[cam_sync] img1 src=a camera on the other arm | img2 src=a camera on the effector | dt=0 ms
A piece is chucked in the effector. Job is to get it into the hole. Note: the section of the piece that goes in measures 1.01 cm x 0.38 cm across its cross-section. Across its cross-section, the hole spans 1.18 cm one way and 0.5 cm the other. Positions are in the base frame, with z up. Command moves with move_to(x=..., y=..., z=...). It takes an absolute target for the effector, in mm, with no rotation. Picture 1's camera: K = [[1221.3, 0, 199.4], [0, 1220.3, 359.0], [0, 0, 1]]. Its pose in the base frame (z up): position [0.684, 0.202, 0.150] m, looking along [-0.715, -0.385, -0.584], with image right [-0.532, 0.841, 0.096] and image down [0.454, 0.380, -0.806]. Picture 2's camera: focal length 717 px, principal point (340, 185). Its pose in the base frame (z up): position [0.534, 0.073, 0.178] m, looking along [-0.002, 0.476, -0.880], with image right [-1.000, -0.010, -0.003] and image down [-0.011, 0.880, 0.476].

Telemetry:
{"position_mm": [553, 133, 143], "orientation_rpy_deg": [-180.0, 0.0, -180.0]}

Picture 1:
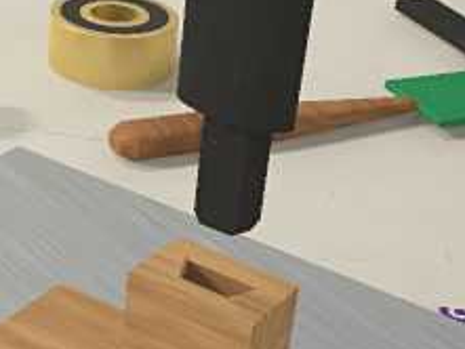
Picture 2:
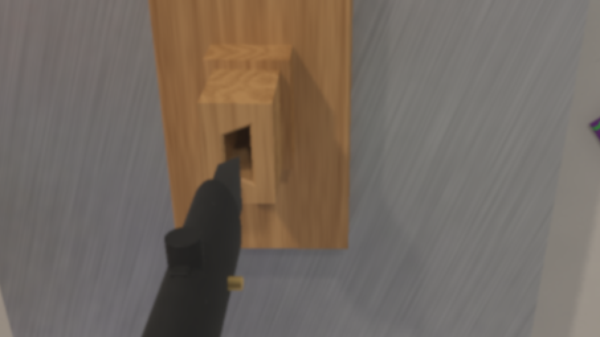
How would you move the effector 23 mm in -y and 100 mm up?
move_to(x=553, y=110, z=243)
